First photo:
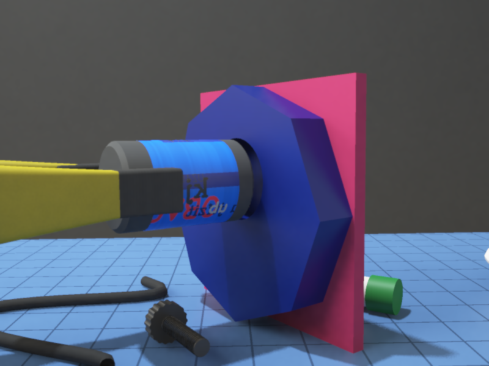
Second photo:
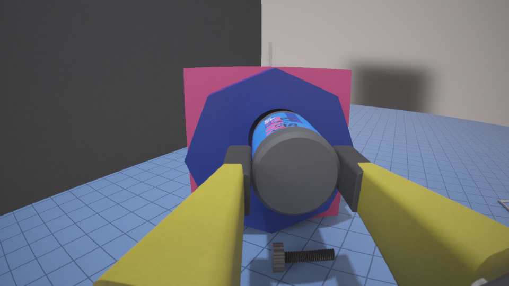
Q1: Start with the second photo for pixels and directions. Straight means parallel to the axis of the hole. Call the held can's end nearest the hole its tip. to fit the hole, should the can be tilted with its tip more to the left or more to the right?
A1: left
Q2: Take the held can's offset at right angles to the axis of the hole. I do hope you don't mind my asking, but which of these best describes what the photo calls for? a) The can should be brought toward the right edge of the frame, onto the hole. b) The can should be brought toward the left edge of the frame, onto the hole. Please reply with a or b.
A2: b
